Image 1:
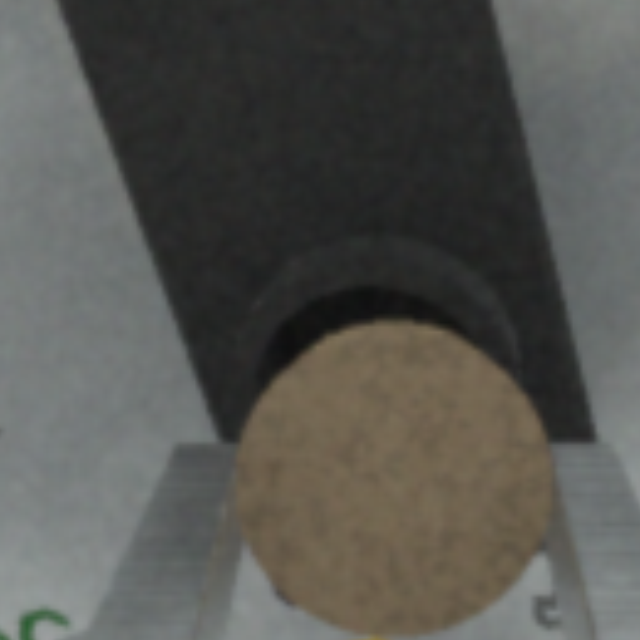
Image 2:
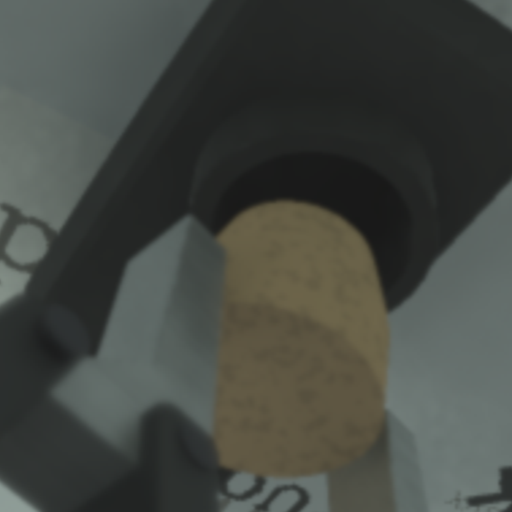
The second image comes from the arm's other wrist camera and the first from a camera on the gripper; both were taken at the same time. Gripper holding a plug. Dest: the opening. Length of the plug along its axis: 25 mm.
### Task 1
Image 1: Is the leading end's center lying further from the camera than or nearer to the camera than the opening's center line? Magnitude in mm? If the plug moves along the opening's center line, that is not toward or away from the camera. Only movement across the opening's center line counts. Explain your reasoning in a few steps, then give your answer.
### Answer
Image 1: leading end at [393, 433], opening at [372, 405]
Image 2: leading end at [296, 265], opening at [312, 239]
Let g be the gap along the axis, d the offset away from image 1's camera, and s the offset to the right in image 1
s ≈ 3.1 mm
In image 1 it looks 2.6 mm out along the axis: 0.34 g + 0.94 d - 0.03 s = 2.6
In image 2 it looks 3.6 mm out along the axis: 0.58 g - 0.41 d - 0.7 s = 3.6
Solving: g = 9.5 mm, d = -0.6 mm
=> nearer, 0.6 mm
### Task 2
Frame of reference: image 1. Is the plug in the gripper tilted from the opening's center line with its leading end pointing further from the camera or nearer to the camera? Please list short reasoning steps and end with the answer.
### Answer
If it were straight, the plug would be seen about 21° from end-on
It's seen about 12° from end-on
Its tail end leans 21 - 12 = 9° nearer to the camera, so its leading end points further from the camera
=> further
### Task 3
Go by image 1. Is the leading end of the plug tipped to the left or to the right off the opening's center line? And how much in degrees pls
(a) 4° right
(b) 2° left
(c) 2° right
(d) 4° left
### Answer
b
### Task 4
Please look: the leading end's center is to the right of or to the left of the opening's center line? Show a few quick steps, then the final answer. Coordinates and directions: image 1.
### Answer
Leading end at [393, 433], opening at [372, 405]
Gap along the axis ≈ 9.5 mm
Pushed straight in, it lands at [398, 405]
Its miss has a component of 25.5 px to the right
Scale that way ≈ 8.29 px/mm
Offset = 25.5 / 8.29 = 3.1 mm
=> right
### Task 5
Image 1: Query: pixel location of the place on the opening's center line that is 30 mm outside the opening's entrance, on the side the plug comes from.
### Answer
[350, 507]
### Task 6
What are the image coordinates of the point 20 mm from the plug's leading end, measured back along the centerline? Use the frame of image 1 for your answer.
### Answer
[393, 477]
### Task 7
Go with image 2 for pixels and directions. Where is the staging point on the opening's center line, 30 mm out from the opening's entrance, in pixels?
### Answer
[308, 382]
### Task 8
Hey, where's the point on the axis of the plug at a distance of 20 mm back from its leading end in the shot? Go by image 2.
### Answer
[266, 369]
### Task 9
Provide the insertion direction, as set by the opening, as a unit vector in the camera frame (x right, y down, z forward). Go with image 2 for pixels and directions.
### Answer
[0.04, -0.66, 0.75]
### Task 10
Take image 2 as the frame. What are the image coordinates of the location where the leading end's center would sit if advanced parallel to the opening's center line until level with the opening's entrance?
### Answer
[297, 225]
